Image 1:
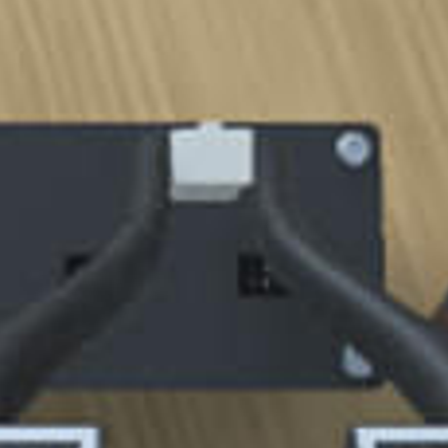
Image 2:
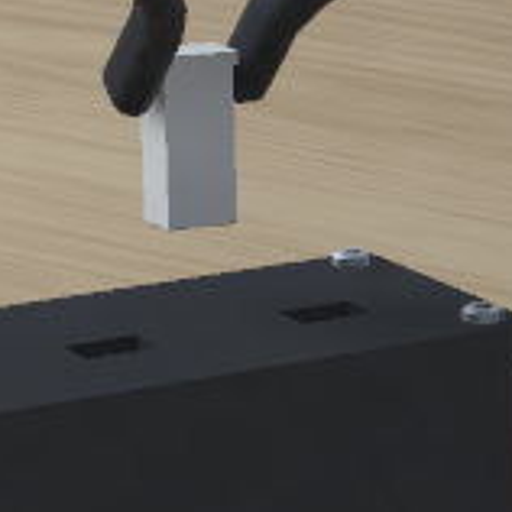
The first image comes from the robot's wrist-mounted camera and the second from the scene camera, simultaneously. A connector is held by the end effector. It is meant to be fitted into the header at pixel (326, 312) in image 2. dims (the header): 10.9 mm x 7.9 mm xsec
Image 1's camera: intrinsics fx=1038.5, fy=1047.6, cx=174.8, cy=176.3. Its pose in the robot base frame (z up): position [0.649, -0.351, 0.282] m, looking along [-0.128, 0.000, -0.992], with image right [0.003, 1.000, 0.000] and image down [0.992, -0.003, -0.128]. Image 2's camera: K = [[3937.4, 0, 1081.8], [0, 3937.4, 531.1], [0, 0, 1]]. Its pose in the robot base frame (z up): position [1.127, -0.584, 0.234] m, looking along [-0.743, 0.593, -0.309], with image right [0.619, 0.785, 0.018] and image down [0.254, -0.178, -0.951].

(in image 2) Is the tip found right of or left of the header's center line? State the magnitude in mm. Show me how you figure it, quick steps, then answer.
Tip at (190, 223), header at (326, 312)
Gap along the axis ≈ 11.2 mm
Pushed straight in, it lands at (195, 300)
Its miss has a component of 130.3 px left
Scale that way ≈ 7.23 px/mm
Offset = 130.3 / 7.23 = 18.0 mm
Answer: left, 18.0 mm
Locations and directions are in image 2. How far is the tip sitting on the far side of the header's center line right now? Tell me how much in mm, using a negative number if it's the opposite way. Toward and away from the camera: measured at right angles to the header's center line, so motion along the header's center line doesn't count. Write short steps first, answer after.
Tip at (190, 223), header at (326, 312)
Gap along the axis ≈ 11.2 mm
Pushed straight in, it lands at (195, 300)
Its miss has a component of 16.3 px away from the camera
Scale that way ≈ 1.8 px/mm
Offset = 16.3 / 1.8 = 9.1 mm
Answer: +9.1
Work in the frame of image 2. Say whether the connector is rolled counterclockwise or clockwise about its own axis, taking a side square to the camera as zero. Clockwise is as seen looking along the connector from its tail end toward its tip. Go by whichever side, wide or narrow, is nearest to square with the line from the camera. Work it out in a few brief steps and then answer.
Across its tip, its midline runs from (156, 227) to (224, 219)
Square to the camera, that would run from (152, 223) to (229, 222)
So it's rolled about 26° counterclockwise
Answer: counterclockwise
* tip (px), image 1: (202, 179)
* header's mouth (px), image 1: (267, 274)
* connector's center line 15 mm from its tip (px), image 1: (208, 166)
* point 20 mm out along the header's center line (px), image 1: (277, 270)
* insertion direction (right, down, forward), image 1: [0.00, 0.13, 0.99]
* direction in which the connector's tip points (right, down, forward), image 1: [-0.03, 0.15, 0.99]
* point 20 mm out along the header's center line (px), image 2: (320, 173)
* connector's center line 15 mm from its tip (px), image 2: (187, 117)
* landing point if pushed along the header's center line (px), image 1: (200, 187)
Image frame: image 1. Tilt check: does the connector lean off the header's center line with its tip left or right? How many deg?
left, 2°
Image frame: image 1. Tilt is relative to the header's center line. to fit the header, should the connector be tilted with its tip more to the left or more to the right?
right
